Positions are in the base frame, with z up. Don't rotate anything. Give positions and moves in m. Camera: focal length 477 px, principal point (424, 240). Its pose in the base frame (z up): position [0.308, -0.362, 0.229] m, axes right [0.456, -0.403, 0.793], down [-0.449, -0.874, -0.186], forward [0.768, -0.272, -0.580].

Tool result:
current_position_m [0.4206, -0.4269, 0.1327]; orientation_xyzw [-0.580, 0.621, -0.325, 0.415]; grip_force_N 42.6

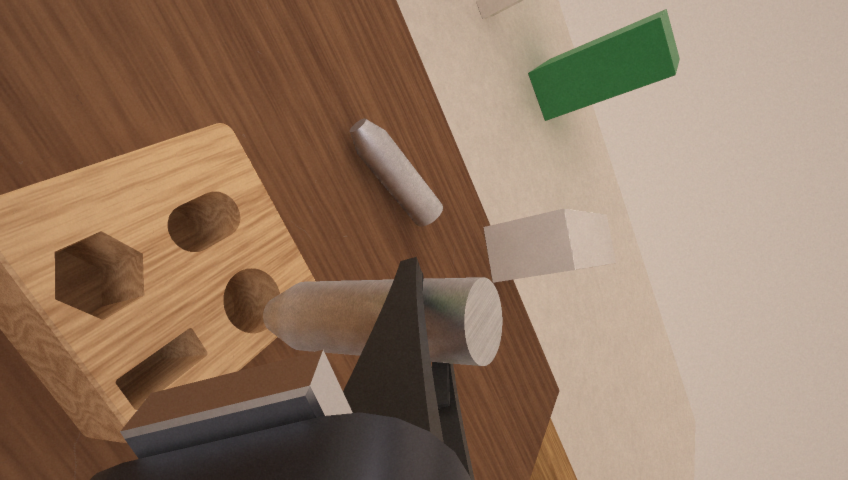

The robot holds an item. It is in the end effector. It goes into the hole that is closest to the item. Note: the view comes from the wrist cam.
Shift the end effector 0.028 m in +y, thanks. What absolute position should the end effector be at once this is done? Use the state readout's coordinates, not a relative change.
[0.4206, -0.3989, 0.1327]

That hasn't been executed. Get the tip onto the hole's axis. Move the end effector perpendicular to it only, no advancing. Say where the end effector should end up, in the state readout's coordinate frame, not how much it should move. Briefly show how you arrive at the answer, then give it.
Now at [0.4206, -0.4269, 0.1327]
Move by [0.0042, 0.0065, 0.0000]
x: 0.4206 + 0.0042 = 0.4248
y: -0.4269 + 0.0065 = -0.4204
z: 0.1327 + 0.0000 = 0.1327
Answer: [0.4248, -0.4204, 0.1327]
